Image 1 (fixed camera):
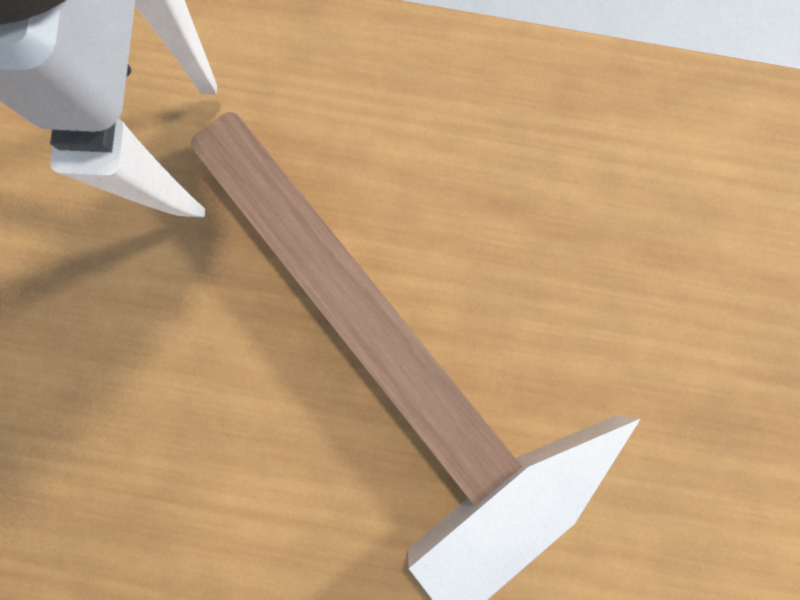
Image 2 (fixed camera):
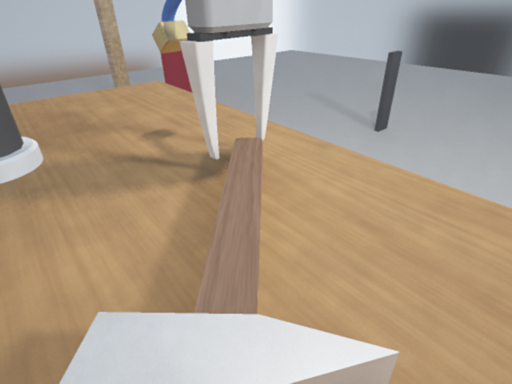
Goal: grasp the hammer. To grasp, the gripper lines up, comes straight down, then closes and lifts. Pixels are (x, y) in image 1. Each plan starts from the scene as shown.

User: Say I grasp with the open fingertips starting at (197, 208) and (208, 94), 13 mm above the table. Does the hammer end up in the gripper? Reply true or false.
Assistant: false

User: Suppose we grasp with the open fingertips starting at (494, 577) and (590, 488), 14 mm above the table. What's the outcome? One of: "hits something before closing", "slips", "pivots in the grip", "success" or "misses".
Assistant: hits something before closing
